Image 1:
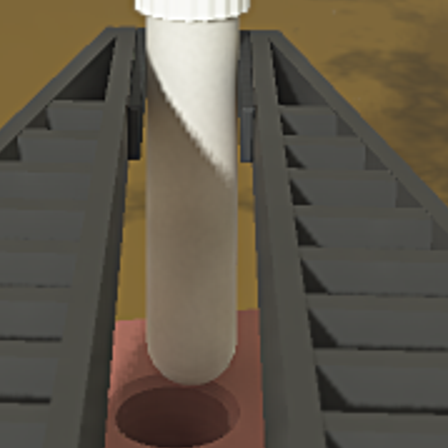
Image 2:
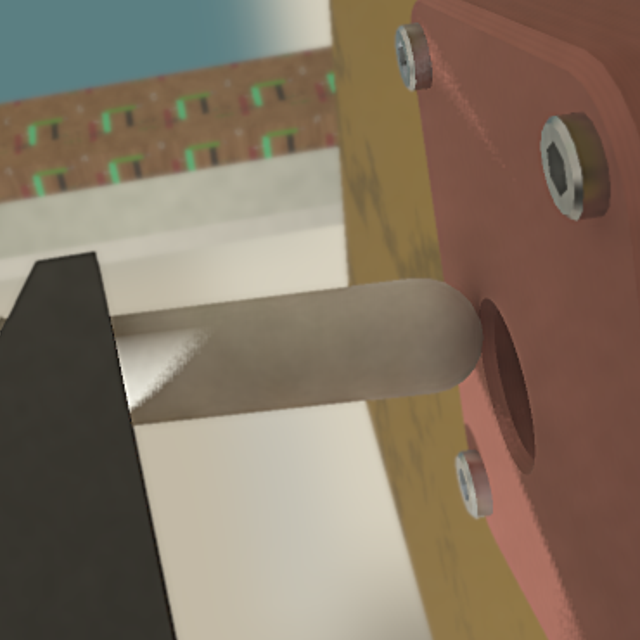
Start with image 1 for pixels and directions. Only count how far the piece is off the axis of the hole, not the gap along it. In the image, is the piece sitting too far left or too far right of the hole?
Right
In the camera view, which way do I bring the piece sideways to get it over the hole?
To the left
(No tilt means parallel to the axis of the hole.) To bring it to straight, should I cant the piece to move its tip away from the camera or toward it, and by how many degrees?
Tip away from the camera, 5°
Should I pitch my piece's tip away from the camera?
Yes.
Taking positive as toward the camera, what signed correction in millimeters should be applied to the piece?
+4.8 mm
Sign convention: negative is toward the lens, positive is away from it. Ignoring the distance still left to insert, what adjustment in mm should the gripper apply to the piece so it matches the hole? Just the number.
-4.8
